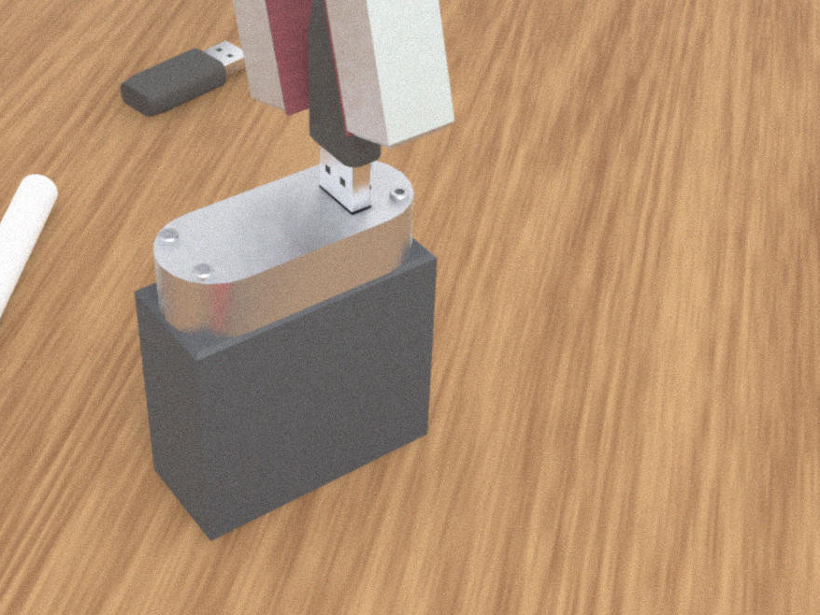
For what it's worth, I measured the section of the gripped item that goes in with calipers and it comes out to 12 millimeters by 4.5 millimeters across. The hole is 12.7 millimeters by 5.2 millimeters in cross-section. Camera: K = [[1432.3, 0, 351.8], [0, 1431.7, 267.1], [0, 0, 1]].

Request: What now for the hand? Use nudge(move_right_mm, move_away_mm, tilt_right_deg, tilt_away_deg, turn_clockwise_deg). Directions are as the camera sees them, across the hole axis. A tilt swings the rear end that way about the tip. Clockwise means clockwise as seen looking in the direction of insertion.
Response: nudge(0.1, -0.2, 0, 0, 0)

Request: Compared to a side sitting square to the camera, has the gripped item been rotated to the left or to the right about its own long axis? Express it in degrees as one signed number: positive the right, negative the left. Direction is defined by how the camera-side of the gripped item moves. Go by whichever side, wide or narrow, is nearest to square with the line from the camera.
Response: 34

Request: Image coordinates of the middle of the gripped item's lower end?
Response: (344, 195)

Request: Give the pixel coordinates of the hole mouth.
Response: (345, 196)

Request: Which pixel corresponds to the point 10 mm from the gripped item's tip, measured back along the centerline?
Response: (344, 154)

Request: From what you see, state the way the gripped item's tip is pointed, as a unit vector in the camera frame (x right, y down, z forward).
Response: [-0.01, 0.79, 0.62]

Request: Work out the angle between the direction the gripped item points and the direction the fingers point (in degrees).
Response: 17

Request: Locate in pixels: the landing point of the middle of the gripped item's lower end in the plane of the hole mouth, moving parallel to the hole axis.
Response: (344, 195)

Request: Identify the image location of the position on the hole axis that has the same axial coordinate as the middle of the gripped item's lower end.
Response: (345, 195)
